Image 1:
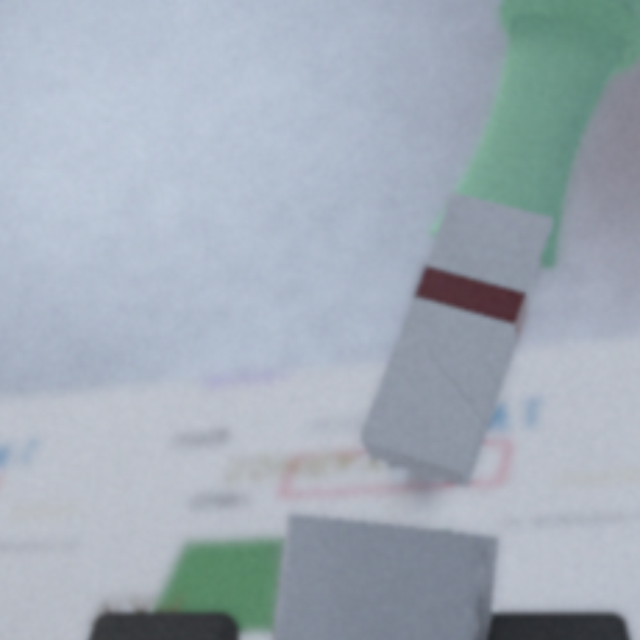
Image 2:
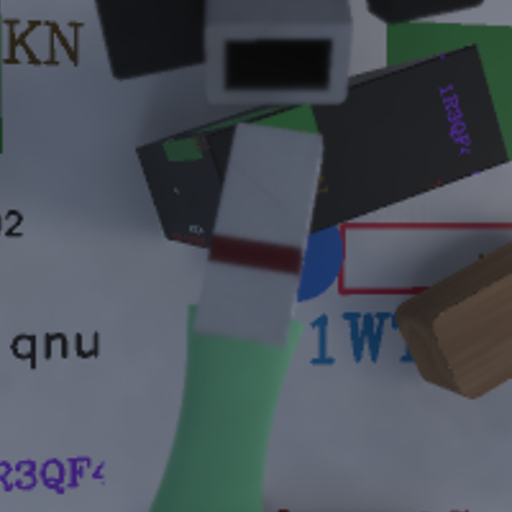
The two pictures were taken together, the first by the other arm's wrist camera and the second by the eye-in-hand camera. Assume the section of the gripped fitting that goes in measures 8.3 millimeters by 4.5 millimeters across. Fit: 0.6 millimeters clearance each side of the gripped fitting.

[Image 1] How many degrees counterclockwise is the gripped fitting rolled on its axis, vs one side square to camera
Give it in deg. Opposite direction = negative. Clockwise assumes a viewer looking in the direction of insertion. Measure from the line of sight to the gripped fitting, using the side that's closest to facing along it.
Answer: -12
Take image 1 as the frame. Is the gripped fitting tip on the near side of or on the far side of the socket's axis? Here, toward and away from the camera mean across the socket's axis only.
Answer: far side
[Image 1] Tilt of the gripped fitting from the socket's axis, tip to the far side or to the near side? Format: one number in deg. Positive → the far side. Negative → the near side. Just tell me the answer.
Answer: -12
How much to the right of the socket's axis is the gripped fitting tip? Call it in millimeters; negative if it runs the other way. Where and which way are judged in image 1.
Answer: +0.7
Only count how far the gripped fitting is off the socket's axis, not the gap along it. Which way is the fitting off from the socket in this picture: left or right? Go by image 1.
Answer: right
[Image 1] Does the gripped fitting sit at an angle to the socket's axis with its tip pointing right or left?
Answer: left
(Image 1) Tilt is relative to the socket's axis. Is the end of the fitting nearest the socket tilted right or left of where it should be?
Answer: left
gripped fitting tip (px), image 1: (413, 465)
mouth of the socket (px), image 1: (397, 524)
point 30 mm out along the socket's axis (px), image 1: (442, 115)
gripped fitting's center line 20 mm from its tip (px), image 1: (496, 236)
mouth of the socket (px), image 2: (277, 65)
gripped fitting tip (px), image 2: (280, 140)
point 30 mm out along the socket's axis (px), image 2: (290, 318)
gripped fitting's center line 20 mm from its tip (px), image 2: (243, 328)
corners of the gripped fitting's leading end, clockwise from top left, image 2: (239, 122), (321, 134), (319, 157), (240, 146)
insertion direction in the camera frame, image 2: [-0.02, -0.80, 0.60]
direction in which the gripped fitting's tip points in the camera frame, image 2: [0.17, -0.90, 0.39]
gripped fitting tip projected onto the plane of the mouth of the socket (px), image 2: (278, 108)
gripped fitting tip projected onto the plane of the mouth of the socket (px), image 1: (407, 525)
